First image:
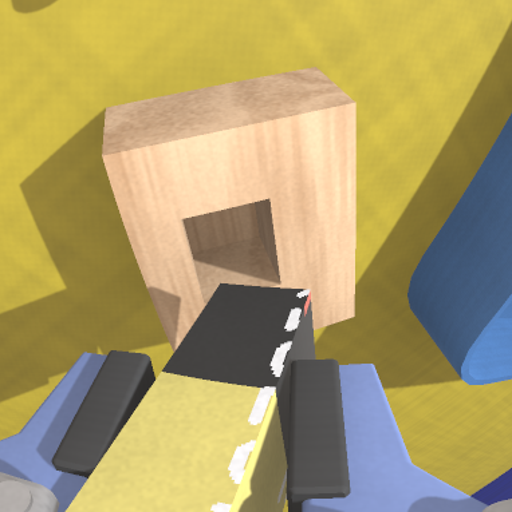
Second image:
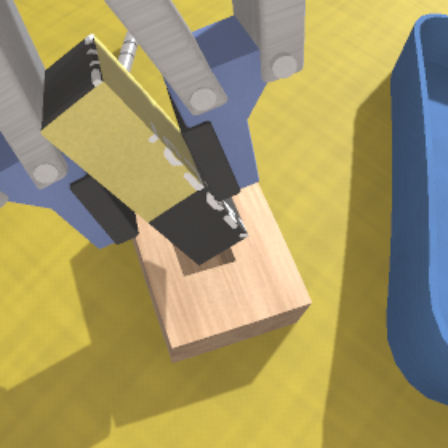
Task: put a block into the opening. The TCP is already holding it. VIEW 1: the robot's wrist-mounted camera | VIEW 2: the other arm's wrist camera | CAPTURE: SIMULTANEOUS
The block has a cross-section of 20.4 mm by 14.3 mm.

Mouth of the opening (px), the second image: [197, 236]
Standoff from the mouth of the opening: 16 mm

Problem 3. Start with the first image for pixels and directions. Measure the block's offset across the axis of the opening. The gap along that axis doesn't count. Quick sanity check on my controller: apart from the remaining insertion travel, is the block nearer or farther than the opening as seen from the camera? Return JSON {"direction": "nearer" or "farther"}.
{"direction": "farther"}

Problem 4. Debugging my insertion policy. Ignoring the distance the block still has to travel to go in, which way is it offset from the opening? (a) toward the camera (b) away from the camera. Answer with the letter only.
b
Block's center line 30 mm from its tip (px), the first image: [209, 479]
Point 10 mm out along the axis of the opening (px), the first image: [248, 293]
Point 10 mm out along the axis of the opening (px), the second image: [199, 218]
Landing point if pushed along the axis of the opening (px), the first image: [247, 272]
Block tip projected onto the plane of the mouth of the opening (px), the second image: [209, 249]
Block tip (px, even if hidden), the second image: [213, 222]

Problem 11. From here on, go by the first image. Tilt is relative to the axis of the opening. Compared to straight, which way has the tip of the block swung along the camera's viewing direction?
Away from the camera

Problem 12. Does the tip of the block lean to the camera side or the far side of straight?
It leans to the far side, by 20°.

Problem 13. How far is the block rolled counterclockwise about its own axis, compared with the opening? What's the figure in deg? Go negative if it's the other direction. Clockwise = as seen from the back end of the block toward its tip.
-1
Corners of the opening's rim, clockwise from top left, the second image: [161, 212], [210, 198], [236, 261], [183, 276]

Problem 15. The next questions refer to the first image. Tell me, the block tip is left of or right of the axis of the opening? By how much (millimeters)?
Right, 1 mm

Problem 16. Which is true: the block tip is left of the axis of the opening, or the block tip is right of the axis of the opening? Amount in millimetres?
Right, 1 mm
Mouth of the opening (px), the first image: [234, 255]
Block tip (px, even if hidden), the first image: [271, 335]

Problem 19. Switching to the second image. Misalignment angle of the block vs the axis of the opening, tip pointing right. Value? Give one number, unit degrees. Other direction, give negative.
33
